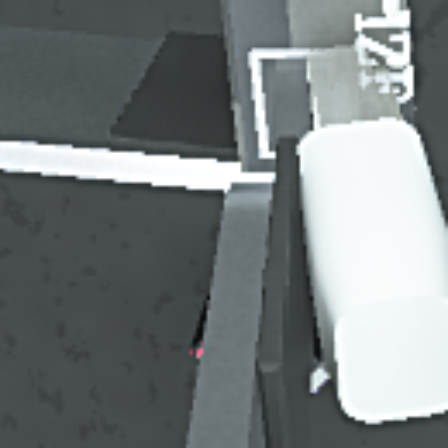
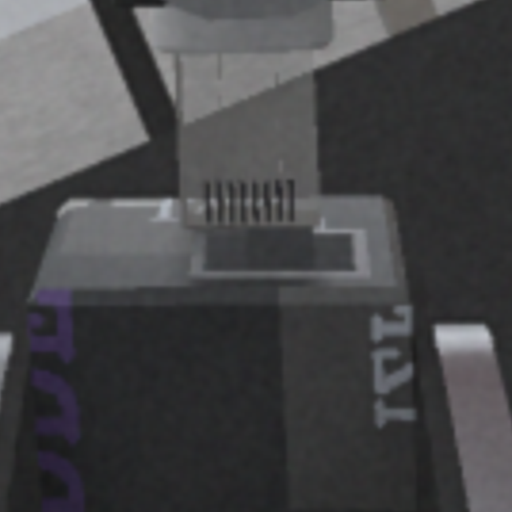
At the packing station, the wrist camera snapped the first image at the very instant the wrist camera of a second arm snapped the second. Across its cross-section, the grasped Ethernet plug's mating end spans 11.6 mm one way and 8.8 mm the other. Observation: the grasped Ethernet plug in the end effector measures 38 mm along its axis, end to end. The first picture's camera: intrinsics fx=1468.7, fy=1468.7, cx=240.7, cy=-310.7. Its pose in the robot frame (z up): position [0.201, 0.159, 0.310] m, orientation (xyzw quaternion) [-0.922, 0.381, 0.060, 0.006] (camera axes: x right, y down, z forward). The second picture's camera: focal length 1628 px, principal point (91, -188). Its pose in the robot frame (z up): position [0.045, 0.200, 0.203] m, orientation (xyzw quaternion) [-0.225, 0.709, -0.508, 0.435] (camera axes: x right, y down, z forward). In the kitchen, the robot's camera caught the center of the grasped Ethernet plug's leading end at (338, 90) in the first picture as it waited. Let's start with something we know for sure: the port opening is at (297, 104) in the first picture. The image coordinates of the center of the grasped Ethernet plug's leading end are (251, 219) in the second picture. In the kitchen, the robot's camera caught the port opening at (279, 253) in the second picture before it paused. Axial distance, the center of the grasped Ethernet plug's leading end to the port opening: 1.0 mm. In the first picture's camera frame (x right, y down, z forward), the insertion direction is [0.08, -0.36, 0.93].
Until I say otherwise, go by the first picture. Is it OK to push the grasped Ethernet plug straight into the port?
No. Swing the grasped Ethernet plug's rear end 9 degrees left, pivoting on its leading end. Move the grasped Ethernet plug 4.5 mm left and 2.9 mm away from the camera. Then push it straight in.
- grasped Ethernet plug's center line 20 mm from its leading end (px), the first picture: (367, 216)
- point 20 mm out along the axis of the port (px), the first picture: (287, 231)
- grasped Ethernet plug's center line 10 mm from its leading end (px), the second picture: (246, 102)
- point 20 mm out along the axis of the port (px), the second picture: (268, 18)
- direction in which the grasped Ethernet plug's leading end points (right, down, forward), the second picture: [0.04, 1.00, -0.01]
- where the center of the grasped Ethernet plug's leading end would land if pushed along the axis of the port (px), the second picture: (252, 229)
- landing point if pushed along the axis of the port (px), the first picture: (338, 85)

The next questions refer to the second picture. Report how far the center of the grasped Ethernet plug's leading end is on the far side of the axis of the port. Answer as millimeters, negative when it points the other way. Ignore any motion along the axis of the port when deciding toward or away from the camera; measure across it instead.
+4.9

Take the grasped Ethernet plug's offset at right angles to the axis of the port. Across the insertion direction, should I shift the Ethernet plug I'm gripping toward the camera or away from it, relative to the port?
I should shift it toward the camera.
